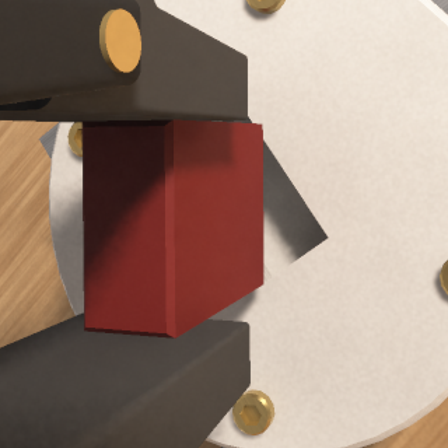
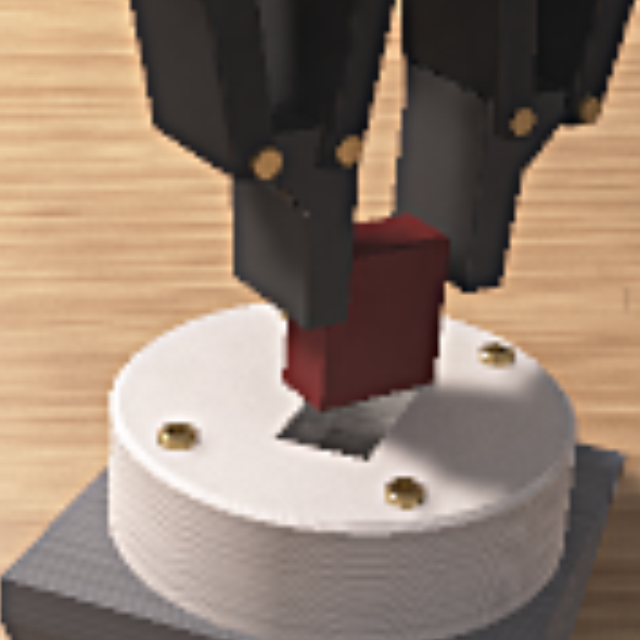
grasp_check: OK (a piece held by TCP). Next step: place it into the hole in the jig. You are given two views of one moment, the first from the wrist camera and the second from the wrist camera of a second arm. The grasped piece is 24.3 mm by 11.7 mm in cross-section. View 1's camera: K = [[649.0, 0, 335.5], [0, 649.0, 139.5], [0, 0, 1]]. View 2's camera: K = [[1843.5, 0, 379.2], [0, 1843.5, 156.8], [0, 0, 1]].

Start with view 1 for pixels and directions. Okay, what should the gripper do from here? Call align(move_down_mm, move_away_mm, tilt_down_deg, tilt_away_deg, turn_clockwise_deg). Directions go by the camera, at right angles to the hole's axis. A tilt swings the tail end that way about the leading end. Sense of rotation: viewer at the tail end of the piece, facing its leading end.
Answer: align(-1.8, 0.2, -1, 0, -35)
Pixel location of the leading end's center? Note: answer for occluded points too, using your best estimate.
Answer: (229, 202)
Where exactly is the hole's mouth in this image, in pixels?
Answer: (237, 190)
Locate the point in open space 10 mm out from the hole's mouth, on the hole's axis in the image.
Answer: (210, 194)
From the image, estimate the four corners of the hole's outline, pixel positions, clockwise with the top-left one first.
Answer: (153, 145), (228, 86), (328, 237), (246, 294)
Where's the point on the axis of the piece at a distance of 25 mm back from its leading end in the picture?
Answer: (141, 224)
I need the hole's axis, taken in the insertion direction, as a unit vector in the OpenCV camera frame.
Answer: [0.26, 0.01, 0.97]
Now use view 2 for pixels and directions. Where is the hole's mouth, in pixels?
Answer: (351, 410)
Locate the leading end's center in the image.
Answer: (359, 385)
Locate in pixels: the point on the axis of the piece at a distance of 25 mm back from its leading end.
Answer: (371, 253)
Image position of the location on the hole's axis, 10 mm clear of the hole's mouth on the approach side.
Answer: (354, 359)
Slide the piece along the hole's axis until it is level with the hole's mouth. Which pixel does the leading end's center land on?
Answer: (357, 407)
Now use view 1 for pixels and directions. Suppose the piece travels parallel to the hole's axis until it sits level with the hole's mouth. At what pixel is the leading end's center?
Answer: (240, 200)
